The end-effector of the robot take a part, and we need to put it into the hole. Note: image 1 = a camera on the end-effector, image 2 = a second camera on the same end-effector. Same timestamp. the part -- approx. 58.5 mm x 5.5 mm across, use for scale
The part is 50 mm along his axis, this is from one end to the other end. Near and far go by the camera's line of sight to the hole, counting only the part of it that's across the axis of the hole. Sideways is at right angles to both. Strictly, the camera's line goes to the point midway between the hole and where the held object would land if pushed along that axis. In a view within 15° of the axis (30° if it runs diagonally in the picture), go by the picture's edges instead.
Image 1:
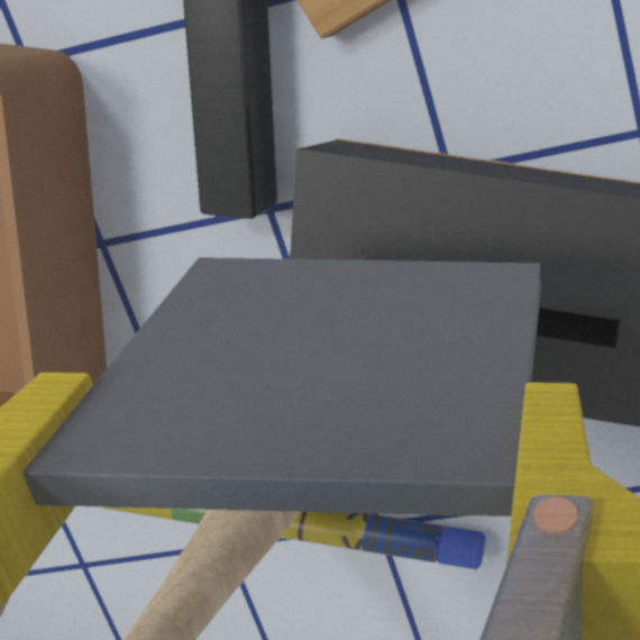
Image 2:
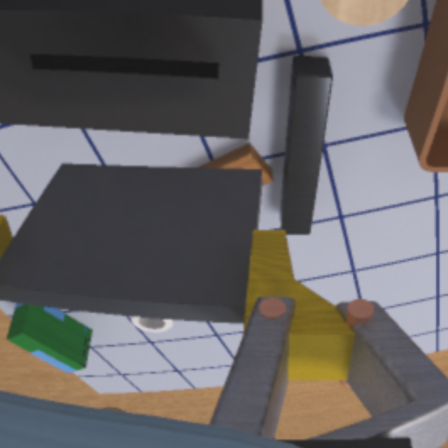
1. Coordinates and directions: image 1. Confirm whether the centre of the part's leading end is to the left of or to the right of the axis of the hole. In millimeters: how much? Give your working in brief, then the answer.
Leading end at (370, 273), hole at (478, 313)
Gap along the axis ≈ 29.5 mm
Pushed straight in, it lands at (415, 238)
Its miss has a component of 60.3 px left
Scale that way ≈ 4.72 px/mm
Offset = 60.3 / 4.72 = 12.8 mm
So: left, 12.8 mm
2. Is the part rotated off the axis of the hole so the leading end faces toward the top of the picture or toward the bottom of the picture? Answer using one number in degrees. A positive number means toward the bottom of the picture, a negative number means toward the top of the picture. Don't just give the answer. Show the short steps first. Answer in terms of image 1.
Leading end at (370, 273)
50 mm back along its center line: (271, 495)
If it were straight, that would be at (231, 381)
The difference has a component of 122.8 px toward the bottom of the picture
At about 8.07 px/mm, that's 122.8 / 8.07 = 15.2 mm
Its tail end leans asin(15.2 / 50) = 18° that way, so its leading end points toward the top of the picture
So: -18
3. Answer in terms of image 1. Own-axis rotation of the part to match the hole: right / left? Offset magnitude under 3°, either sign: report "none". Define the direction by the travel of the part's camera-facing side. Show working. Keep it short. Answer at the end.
Across its leading end, its midline runs from (202, 270) to (540, 276)
Matched to the hole, that would run from (199, 253) to (539, 292)
So it's rolled about 6° left
So: right
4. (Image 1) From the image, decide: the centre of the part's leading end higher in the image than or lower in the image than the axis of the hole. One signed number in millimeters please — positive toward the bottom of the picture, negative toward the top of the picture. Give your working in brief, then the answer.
Leading end at (370, 273), hole at (478, 313)
Gap along the axis ≈ 29.5 mm
Pushed straight in, it lands at (415, 238)
Its miss has a component of 73.3 px toward the top of the picture
Scale that way ≈ 4.65 px/mm
Offset = 73.3 / 4.65 = 15.8 mm
So: -15.8
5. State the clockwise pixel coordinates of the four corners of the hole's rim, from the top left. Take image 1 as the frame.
(342, 278), (619, 320), (615, 348), (339, 305)
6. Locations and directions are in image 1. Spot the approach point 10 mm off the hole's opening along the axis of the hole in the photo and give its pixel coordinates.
(468, 327)
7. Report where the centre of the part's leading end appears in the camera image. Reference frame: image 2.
(158, 174)
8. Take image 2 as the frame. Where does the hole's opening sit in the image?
(121, 66)
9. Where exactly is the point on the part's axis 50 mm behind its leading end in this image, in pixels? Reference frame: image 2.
(108, 306)
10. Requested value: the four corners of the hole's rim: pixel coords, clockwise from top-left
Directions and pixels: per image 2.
(29, 54), (218, 63), (217, 79), (33, 69)
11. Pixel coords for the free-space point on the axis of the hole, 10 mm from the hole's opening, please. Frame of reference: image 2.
(114, 88)
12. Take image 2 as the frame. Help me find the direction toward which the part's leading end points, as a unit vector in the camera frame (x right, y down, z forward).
[0.02, -0.48, 0.88]
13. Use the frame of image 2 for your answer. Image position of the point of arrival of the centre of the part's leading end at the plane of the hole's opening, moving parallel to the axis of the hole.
(170, 102)
